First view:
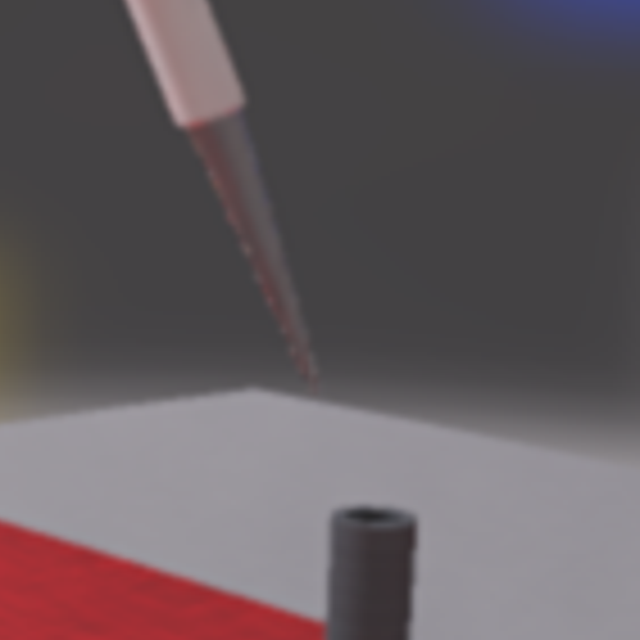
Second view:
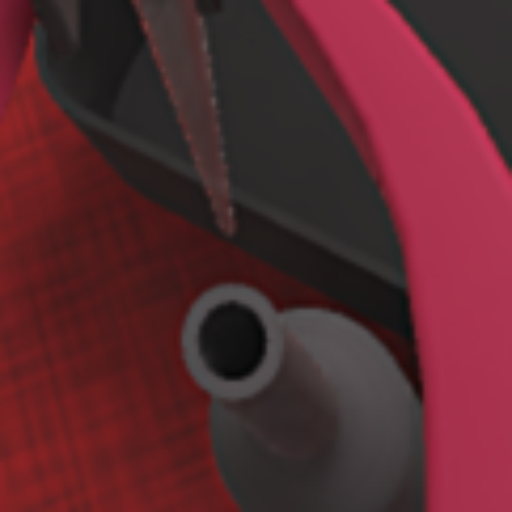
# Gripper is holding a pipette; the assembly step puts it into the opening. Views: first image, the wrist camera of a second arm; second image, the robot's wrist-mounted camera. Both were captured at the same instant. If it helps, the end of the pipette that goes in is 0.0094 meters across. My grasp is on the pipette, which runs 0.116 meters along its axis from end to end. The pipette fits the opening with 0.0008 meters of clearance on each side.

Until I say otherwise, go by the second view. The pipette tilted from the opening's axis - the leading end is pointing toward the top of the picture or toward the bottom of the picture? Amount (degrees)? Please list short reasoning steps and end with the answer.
Leading end at (228, 228)
30 mm back along its center line: (190, 84)
If it were straight, that would be at (179, 165)
The difference has a component of 84.8 px toward the top of the picture
At about 7.54 px/mm, that's 84.8 / 7.54 = 11.2 mm
Its rear end leans asin(11.2 / 30) = 22° that way, so its leading end points toward the bottom of the picture
=> Down, 22°
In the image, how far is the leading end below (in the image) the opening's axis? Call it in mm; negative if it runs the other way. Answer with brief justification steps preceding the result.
Leading end at (228, 228), opening at (232, 340)
Gap along the axis ≈ 21.9 mm
Pushed straight in, it lands at (258, 267)
Its miss has a component of 70.5 px toward the top of the picture
Scale that way ≈ 7.08 px/mm
Offset = 70.5 / 7.08 = 10.0 mm
=> -10.0
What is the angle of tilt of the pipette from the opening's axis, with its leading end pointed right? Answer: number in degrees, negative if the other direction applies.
-3
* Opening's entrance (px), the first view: (374, 515)
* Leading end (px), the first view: (316, 393)
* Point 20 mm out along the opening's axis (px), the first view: (379, 406)
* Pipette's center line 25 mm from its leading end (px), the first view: (269, 263)
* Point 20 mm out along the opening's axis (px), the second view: (202, 309)
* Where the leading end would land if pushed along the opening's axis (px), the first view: (312, 513)
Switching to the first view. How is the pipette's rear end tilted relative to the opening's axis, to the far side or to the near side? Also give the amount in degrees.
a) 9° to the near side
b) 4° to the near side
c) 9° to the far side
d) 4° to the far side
a
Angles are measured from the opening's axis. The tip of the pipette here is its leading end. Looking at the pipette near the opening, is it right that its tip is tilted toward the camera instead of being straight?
No
